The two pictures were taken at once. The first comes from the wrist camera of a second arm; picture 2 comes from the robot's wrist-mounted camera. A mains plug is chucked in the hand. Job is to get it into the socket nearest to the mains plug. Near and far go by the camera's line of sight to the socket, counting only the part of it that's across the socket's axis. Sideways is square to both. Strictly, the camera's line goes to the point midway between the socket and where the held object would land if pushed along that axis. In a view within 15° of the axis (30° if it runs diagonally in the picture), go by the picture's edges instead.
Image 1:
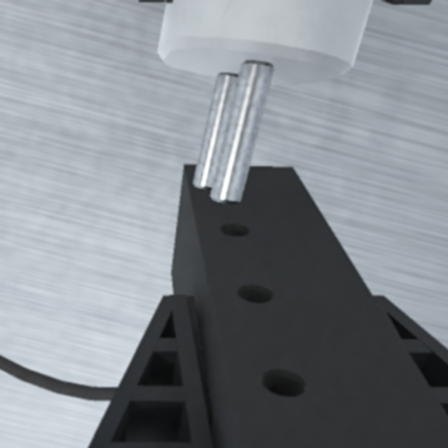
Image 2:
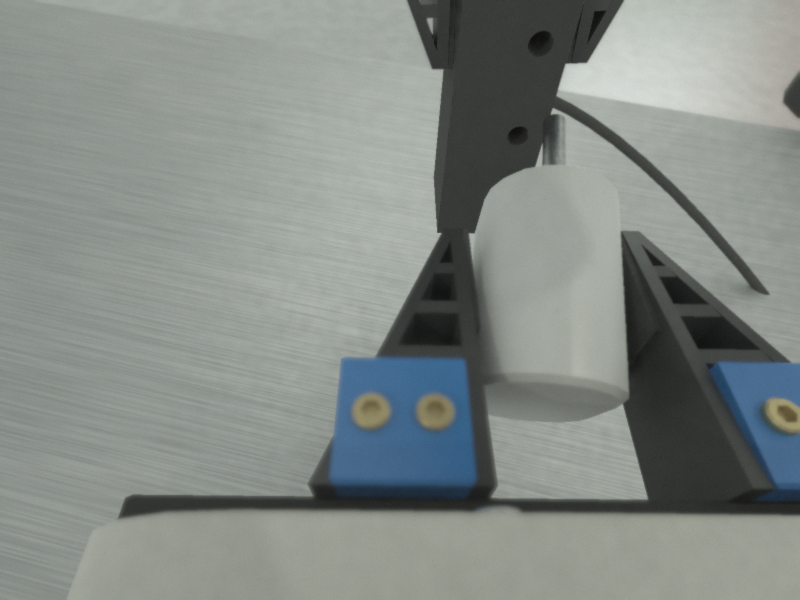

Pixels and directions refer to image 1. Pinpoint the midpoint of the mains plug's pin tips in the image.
(213, 194)
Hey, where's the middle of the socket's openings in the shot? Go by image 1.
(227, 206)
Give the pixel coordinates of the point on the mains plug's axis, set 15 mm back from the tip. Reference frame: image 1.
(238, 89)
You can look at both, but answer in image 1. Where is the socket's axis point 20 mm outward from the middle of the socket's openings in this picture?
(249, 82)
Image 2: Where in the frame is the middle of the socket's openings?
(509, 170)
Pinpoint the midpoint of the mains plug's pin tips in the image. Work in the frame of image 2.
(541, 151)
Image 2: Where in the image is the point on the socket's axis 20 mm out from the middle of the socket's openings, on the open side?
(522, 226)
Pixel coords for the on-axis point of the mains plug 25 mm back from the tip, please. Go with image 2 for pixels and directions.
(538, 250)
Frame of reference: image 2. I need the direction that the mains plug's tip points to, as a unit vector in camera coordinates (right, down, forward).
[0.13, -0.92, 0.38]
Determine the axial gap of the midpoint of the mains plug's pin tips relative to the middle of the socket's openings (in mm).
5.8
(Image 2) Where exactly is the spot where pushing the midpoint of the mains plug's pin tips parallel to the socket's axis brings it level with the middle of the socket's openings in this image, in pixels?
(536, 136)
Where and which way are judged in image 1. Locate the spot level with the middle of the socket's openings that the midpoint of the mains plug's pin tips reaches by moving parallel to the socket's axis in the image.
(208, 228)
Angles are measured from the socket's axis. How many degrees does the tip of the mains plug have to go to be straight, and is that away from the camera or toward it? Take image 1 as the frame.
17°, away from the camera
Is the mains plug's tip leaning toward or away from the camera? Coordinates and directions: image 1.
It's leaning toward the camera.
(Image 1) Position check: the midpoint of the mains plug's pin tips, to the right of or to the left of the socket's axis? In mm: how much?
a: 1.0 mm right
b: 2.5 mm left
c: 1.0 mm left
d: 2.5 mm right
b
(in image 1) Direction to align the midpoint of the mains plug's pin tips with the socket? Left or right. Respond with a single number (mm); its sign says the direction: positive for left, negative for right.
-2.5
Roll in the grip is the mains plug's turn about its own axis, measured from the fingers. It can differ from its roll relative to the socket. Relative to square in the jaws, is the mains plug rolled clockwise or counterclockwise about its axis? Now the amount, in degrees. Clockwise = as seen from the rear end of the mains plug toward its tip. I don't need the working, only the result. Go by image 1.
1° counterclockwise
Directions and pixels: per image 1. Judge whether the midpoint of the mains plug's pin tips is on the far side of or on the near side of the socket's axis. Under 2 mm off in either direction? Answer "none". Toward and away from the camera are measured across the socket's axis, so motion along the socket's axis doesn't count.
Near side
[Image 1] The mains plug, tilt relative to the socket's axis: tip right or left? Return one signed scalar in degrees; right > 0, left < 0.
-4
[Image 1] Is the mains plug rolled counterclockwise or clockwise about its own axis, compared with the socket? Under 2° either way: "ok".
ok
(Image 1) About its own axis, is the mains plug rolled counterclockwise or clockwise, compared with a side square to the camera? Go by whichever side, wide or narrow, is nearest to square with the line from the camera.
Counterclockwise
